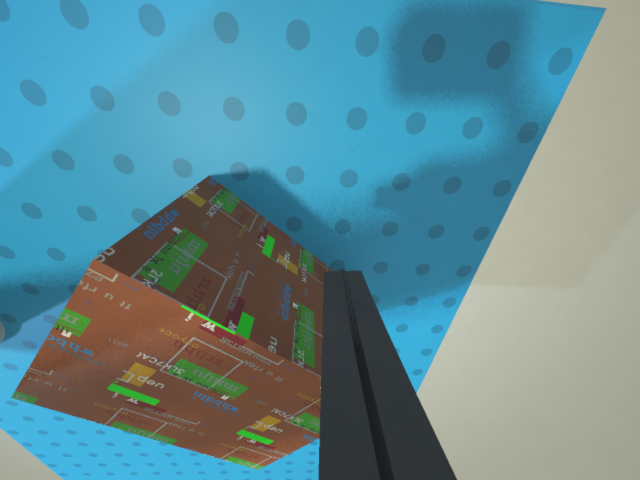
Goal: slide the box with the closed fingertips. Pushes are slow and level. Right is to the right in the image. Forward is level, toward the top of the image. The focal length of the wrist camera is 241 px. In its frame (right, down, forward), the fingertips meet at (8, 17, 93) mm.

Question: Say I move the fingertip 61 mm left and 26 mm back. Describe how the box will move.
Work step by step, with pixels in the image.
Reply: The push goes from (341, 282) to (197, 333).
In the image, it goes mostly left.
The center of mass is at (233, 323). Projected to the push's height, it's at (211, 387).
The push's line passes above the center of mass.
Pushing left, above the center of mass, turns it counterclockwise.
Answer: It slides, and turns counterclockwise by about 15° (seen from above).
